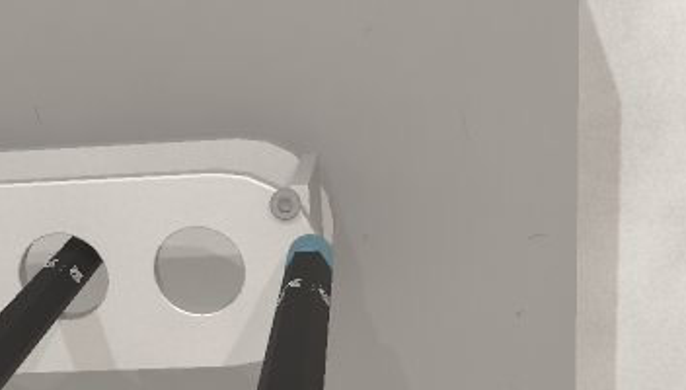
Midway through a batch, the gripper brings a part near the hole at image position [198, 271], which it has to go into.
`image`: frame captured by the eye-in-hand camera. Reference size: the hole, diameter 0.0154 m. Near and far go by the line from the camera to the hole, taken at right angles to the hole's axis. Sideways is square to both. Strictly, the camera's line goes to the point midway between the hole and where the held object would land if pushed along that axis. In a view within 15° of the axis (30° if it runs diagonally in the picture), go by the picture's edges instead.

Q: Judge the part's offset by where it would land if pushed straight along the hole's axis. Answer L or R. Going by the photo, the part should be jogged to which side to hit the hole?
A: L

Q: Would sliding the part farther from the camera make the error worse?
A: No

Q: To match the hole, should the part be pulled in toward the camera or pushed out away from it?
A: Pushed out

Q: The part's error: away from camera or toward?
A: Toward the camera.

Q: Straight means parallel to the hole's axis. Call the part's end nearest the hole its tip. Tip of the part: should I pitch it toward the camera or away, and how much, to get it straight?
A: Toward, 4°

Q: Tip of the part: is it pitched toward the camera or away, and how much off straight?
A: Away, 4°
